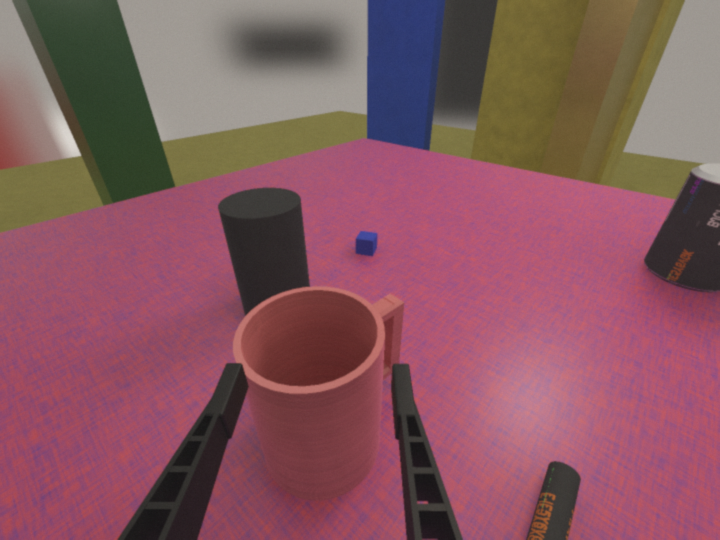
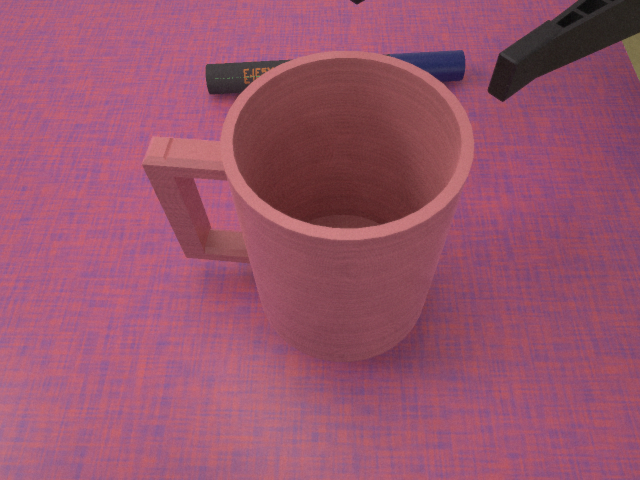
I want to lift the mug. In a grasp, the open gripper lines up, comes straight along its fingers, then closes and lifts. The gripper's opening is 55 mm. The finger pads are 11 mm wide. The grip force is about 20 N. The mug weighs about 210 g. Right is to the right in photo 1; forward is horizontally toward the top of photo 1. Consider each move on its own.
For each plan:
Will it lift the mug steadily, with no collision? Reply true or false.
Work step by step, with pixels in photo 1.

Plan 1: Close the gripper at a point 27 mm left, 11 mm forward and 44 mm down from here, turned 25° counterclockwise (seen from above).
Open fingertips: [210, 440] and [326, 396]
Their height above the table: 61 mm
Way in: a finger hits the mug at [349, 417].
Answer: false

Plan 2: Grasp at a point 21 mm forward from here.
Open fingertips: [260, 335] and [388, 335]
Their height above the table: 105 mm
Way in: clear.
Between the pads: nothing. They close 7 mm to the side of it.
Answer: false
